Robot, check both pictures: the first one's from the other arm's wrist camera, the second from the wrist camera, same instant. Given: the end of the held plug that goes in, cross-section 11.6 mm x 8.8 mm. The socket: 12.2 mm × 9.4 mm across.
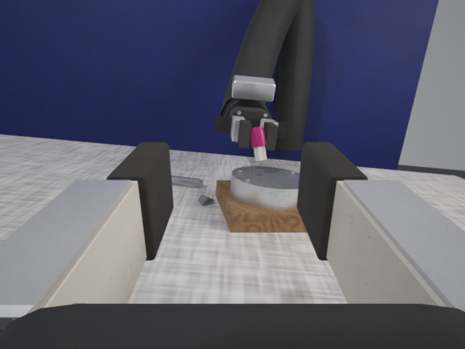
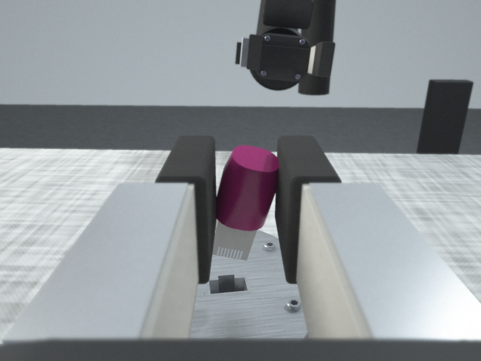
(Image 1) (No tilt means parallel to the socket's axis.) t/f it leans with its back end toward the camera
false
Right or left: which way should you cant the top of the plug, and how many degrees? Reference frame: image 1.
Right, 15 degrees
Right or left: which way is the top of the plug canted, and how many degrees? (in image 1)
Left, 15 degrees
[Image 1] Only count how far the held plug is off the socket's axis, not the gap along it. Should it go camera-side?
Yes.
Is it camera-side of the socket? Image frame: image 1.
No.
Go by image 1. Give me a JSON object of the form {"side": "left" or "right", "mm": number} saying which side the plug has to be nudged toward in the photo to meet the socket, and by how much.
{"side": "right", "mm": 1}
